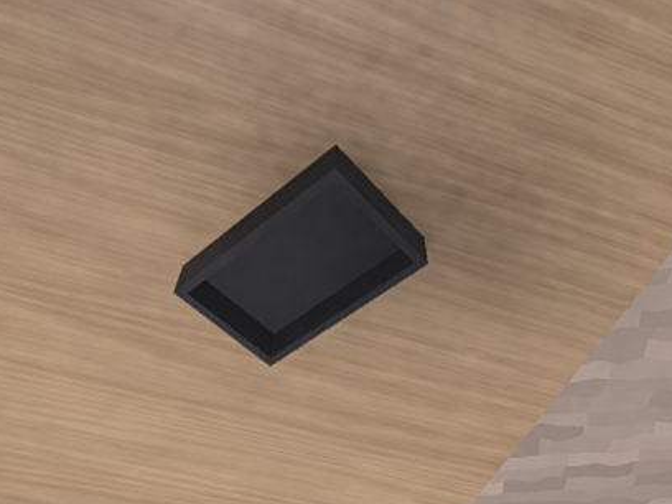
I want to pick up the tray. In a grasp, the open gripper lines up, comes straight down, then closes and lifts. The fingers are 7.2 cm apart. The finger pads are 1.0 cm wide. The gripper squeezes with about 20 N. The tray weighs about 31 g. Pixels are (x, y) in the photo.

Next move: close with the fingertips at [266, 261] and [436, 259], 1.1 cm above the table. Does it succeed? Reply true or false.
true
